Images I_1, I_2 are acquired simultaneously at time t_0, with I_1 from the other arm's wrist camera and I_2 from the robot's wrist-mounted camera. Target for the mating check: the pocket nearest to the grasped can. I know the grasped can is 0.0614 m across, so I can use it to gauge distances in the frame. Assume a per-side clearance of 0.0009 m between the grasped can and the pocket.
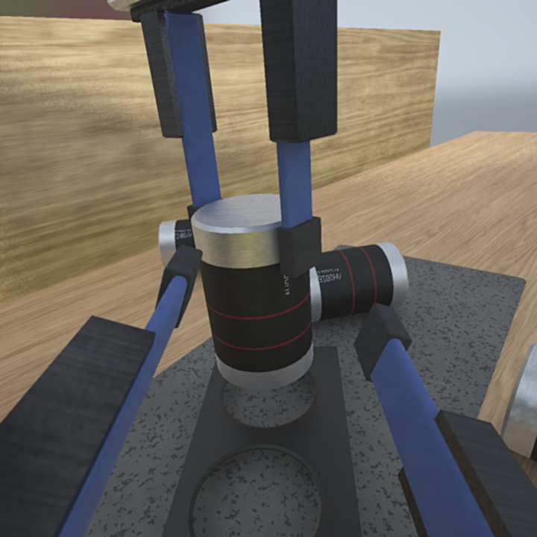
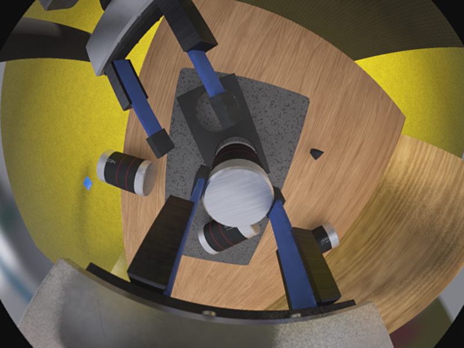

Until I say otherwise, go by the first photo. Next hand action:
It's lined up and straight, so slide it straight in.
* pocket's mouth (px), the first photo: [268, 388]
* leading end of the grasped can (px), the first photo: [265, 358]
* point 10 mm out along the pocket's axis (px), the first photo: [267, 376]
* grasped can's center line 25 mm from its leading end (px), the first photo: [261, 325]
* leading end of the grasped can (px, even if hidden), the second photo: [236, 162]
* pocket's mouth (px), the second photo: [236, 157]
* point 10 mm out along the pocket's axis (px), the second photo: [236, 159]
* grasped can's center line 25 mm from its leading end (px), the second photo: [236, 169]
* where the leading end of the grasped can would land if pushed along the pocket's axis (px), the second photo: [236, 157]
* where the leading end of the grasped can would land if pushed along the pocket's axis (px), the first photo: [268, 388]
